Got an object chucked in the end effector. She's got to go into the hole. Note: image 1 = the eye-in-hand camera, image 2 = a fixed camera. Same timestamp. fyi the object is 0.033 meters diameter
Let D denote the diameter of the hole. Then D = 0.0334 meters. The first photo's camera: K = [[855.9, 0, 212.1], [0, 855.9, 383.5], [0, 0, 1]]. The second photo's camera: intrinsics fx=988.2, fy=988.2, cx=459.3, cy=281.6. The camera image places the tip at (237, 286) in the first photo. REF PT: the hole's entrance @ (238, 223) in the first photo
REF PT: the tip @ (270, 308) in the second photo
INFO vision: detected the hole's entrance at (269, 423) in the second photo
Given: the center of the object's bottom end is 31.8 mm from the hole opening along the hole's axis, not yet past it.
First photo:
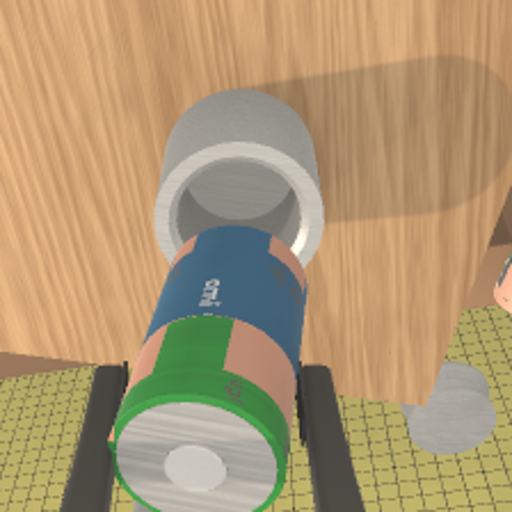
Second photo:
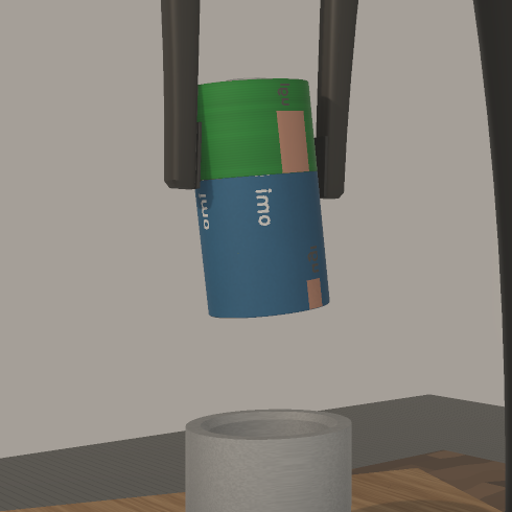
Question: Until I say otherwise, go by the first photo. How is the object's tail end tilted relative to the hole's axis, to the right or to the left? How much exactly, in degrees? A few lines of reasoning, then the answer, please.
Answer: Tip at (237, 286)
50 mm back along its center line: (205, 425)
If it were straight, that would be at (235, 425)
The difference has a component of 30.8 px to the left
At about 5.23 px/mm, that's 30.8 / 5.23 = 5.9 mm
Its tail end leans asin(5.9 / 50) = 7° that way, so its tip points to the right
Answer: left, 7°
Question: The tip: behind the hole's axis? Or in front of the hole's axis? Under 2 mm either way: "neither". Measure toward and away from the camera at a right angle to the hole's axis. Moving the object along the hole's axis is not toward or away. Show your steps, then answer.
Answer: The first photo: tip at (237, 286), hole at (238, 223)
The second photo: tip at (270, 308), hole at (269, 423)
Let g be the gap along the axis, d the offset away from the first photo's camera, and s the offset to the right in the first photo
s ≈ -0.1 mm
In the first photo it looks 14.8 mm out along the axis: 0.46 g + 0.89 d = 14.8
In the second photo it looks 31.3 mm out along the axis: 0.98 g - 0.17 d + 0.08 s = 31.3
Solving: g = 32.0 mm, d = 0.1 mm
Answer: neither
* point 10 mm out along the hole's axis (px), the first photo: (238, 241)
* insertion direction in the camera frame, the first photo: [0.03, -0.62, 0.79]
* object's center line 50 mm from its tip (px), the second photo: (251, 126)
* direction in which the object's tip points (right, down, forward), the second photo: [0.08, 0.99, 0.12]
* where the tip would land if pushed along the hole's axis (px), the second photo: (269, 423)
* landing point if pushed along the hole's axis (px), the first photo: (238, 223)
